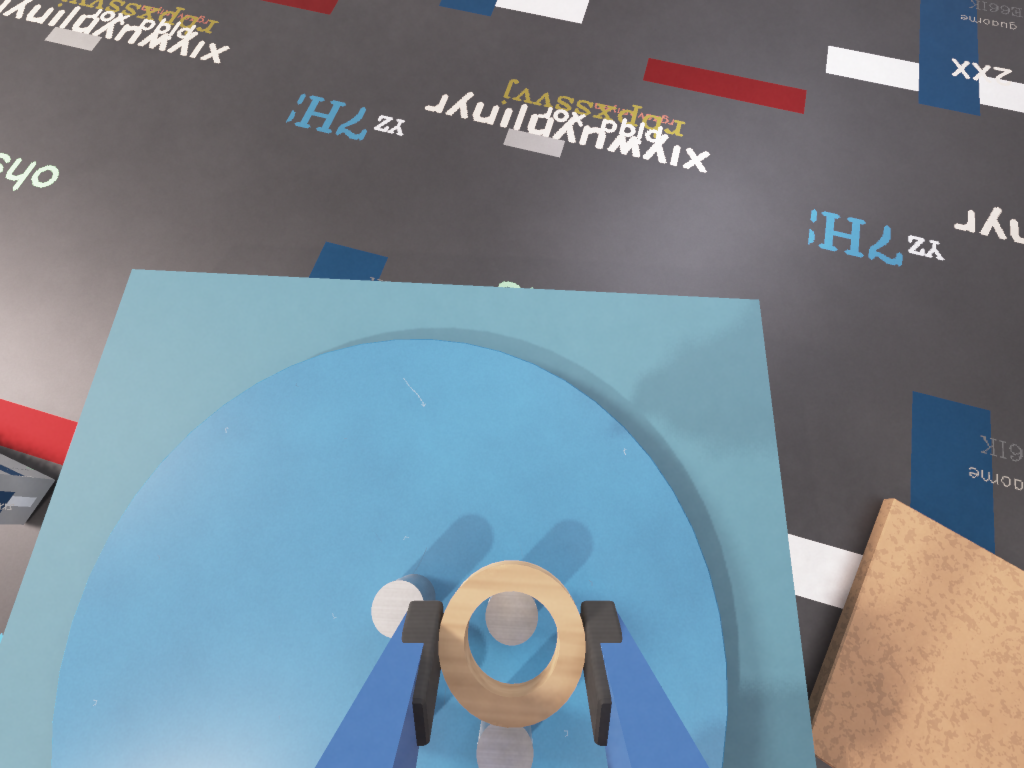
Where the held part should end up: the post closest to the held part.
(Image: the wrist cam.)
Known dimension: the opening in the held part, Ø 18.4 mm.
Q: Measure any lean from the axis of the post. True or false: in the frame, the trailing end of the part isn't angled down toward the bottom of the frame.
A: False
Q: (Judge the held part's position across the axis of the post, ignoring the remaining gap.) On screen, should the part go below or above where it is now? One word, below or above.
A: below
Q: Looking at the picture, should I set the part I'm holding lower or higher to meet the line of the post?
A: lower
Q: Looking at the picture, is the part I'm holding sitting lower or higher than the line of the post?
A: higher
